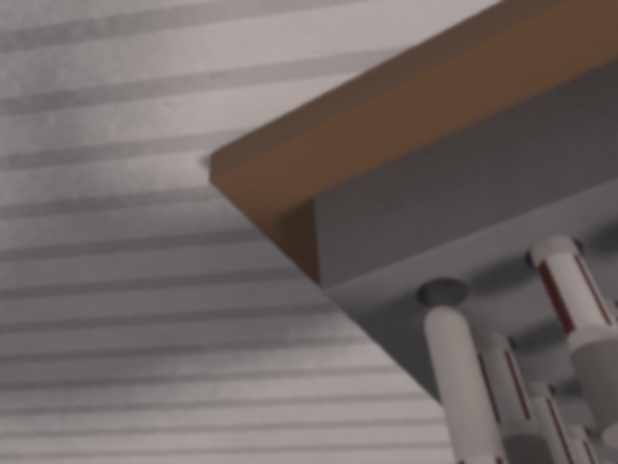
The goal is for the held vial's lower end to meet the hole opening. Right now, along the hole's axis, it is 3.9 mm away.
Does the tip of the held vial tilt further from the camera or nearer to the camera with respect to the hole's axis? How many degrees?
0°
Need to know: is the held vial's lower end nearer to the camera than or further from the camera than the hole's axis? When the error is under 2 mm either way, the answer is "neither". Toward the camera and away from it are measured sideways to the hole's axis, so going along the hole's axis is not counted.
neither
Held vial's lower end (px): (441, 309)
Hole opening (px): (442, 293)
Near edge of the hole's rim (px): (438, 277)
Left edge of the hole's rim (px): (416, 297)
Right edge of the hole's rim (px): (469, 289)
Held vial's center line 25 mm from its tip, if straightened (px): (476, 445)
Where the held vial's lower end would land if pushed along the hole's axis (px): (437, 292)
